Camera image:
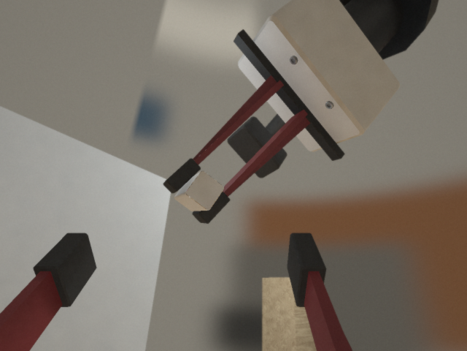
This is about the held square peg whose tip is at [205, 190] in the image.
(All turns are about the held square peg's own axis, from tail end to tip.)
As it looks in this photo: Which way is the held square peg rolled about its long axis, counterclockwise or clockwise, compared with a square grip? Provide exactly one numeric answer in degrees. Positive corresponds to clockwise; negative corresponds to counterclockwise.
-9

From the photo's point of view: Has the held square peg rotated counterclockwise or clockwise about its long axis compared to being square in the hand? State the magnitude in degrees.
Counterclockwise, 9 degrees

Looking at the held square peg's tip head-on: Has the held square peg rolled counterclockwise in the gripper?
Yes

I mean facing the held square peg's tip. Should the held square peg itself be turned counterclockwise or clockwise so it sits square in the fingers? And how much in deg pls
Clockwise, 9 degrees
